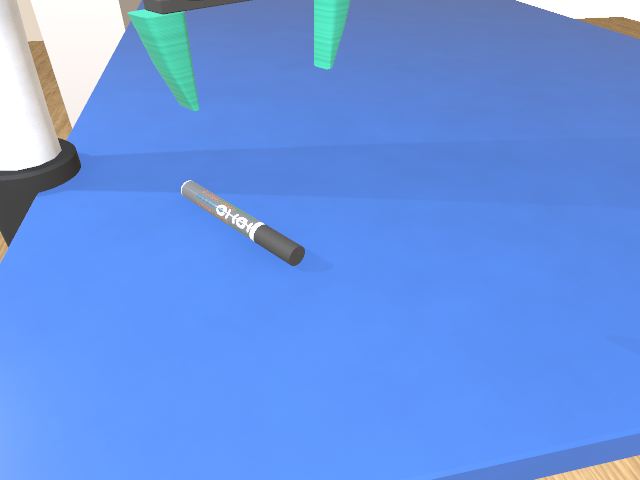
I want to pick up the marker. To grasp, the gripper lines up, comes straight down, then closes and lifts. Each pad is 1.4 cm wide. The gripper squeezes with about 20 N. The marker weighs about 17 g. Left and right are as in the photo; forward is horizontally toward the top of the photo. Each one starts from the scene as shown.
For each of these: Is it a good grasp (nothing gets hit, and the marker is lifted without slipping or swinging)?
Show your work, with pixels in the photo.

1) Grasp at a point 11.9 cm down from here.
Open fingertips: (219, 274) and (320, 215)
Their height above the table: 0.8 cm
Way in: clear.
The fingers overlap it by 0.9 cm from their tips.
Width at the pads: 1.5 cm
Once gripped, the pads press on it head-on.
Weight: about 17 g
Center of mass: (237, 219), 4.4 cm horizontally from the middle of where it's gripped
The pads can hold that.
Answer: Yes

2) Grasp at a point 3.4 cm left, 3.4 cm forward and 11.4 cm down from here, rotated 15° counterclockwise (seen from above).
Open fingertips: (192, 244) and (270, 184)
Their height above the table: 1.3 cm
Way in: clear.
The fingers overlap it by 0.3 cm from their tips.
They meet a corner or a slope.
That's too steep for friction to hold.
Answer: No

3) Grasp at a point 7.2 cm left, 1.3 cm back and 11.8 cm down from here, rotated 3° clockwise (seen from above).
Open fingertips: (106, 284) and (232, 224)
Their height above the table: 0.8 cm
Way in: a finger hits the marker at (230, 212).
Answer: No
